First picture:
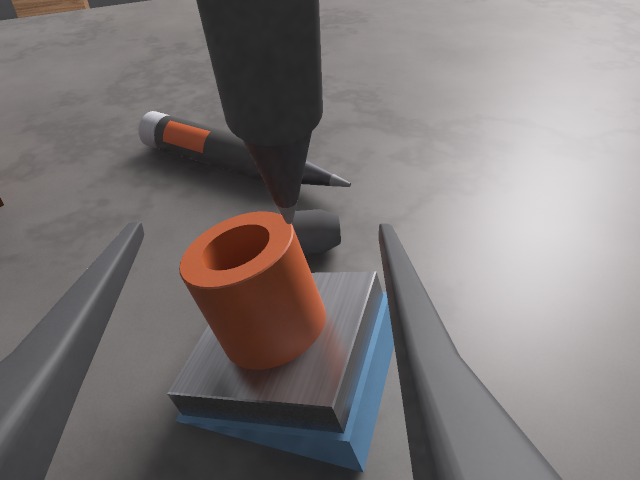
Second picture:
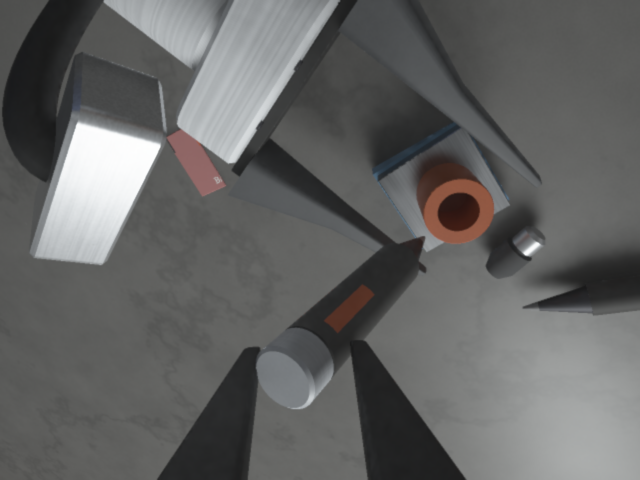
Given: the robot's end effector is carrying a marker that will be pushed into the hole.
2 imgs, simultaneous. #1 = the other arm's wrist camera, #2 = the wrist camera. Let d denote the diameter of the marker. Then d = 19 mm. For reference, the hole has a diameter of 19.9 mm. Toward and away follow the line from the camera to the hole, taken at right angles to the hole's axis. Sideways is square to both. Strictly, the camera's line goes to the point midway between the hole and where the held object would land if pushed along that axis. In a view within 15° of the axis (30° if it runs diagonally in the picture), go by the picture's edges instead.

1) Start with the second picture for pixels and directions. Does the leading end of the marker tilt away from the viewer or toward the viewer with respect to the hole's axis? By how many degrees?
Away, 13°
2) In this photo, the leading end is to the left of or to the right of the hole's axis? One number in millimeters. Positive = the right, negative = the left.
-19.7
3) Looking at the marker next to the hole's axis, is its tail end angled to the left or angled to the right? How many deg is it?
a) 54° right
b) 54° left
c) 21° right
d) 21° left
d
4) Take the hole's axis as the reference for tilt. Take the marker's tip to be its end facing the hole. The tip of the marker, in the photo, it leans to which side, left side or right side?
right
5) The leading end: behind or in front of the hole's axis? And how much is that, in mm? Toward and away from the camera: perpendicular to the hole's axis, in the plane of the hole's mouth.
Behind, 1.7 mm
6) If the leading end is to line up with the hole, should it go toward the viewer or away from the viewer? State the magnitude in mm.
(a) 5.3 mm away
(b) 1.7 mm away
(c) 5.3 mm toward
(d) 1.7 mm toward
d
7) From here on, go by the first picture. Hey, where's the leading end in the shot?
[289, 221]
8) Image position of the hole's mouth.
[235, 246]
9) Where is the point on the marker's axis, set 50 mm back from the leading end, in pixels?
[265, 47]
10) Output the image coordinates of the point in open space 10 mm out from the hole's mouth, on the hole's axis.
[221, 217]
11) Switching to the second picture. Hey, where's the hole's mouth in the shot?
[458, 212]
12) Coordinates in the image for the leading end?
[423, 237]
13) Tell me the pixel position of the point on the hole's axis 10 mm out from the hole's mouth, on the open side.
[462, 219]
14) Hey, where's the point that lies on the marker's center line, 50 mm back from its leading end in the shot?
[384, 277]
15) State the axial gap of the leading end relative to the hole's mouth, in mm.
7.9 mm
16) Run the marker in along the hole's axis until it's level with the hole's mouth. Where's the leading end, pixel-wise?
[421, 231]
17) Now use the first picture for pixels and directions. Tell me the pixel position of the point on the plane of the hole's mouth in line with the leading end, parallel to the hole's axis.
[298, 245]
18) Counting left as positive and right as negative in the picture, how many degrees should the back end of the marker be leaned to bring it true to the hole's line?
7°
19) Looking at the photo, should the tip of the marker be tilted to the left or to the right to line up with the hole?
To the right.
